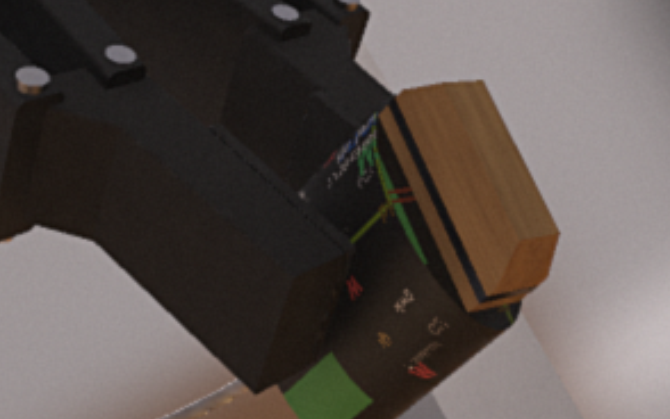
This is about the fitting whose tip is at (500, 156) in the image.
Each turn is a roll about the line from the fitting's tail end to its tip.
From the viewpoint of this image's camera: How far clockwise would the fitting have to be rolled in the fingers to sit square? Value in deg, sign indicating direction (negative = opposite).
-12

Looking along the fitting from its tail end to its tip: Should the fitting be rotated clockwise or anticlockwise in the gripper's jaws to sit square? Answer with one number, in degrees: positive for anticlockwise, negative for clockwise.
-12
